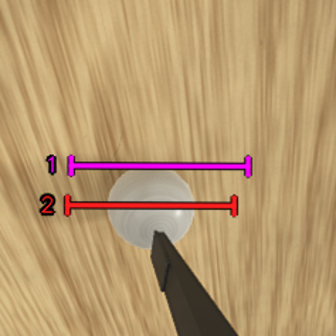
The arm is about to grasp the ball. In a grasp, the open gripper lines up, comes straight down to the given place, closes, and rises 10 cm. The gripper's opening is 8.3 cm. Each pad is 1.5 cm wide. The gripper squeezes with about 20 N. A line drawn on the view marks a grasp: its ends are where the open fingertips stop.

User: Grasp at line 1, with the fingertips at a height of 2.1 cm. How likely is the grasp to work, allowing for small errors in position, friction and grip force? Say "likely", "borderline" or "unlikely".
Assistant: unlikely
